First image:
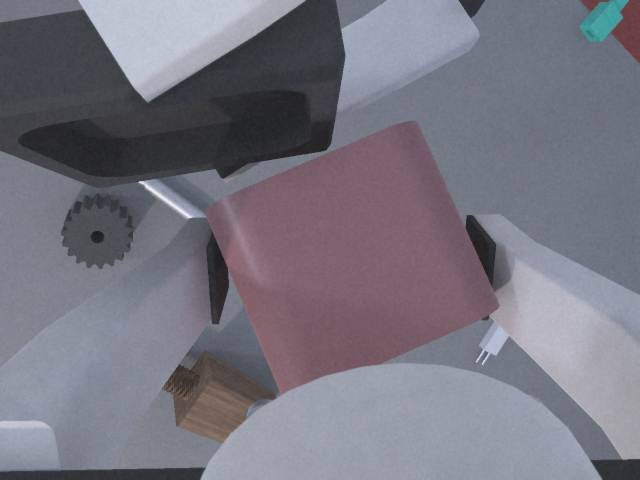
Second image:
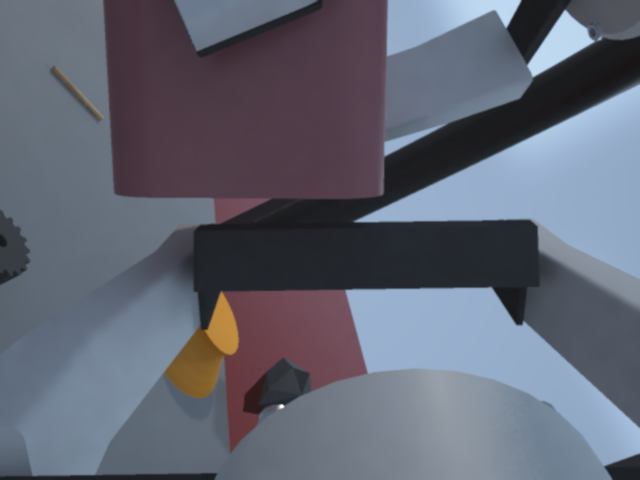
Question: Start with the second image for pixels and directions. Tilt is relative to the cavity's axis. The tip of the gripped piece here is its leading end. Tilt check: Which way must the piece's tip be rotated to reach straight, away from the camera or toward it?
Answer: The tip must be rotated 13.7° toward the camera.

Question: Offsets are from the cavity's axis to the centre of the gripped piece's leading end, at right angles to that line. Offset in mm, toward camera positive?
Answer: 29 mm

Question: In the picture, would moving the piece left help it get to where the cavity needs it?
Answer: No
